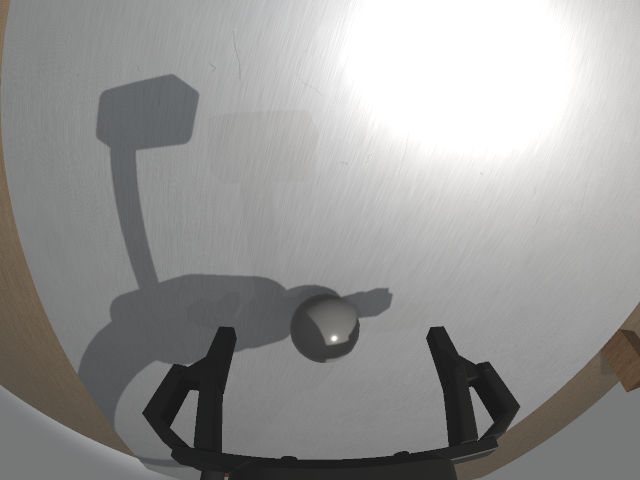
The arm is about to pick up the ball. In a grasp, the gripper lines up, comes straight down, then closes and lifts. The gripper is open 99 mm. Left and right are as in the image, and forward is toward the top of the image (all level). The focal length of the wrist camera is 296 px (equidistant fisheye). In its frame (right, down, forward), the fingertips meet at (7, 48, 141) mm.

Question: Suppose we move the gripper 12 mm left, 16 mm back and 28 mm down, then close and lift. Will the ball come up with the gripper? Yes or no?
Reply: Yes

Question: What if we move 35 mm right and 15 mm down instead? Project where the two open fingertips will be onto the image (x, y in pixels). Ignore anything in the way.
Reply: (304, 313) and (473, 308)

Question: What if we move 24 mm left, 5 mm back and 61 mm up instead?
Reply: (161, 439) and (403, 453)
